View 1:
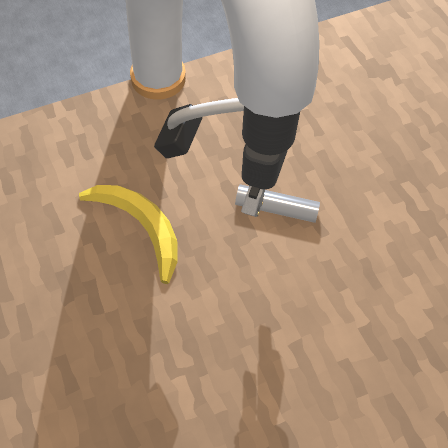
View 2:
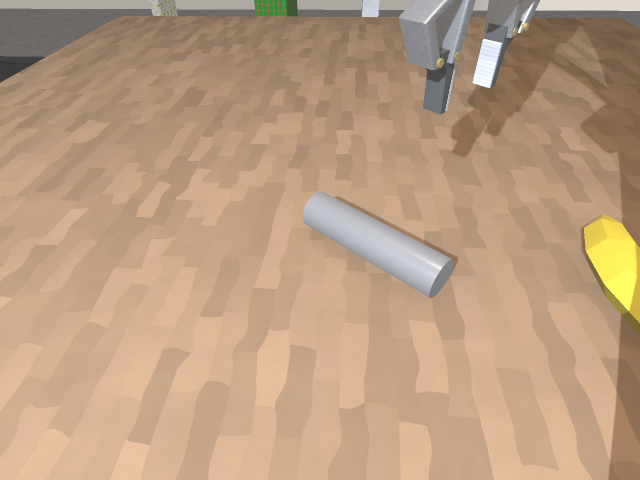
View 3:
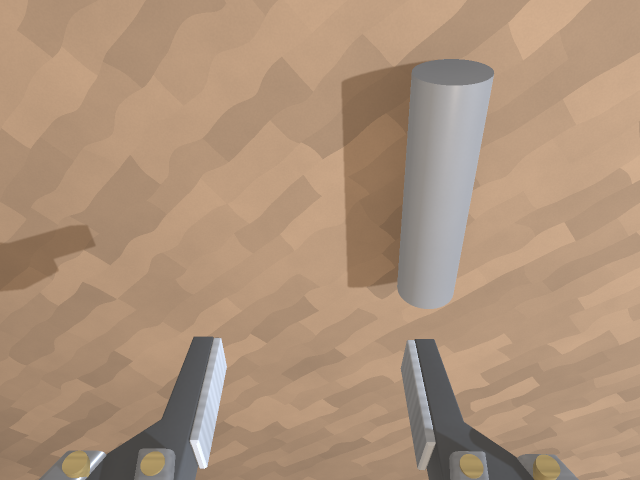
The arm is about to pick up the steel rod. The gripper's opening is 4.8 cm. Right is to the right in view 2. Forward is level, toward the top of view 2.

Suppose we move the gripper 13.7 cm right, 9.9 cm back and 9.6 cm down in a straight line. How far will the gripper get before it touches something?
About 18.0 cm
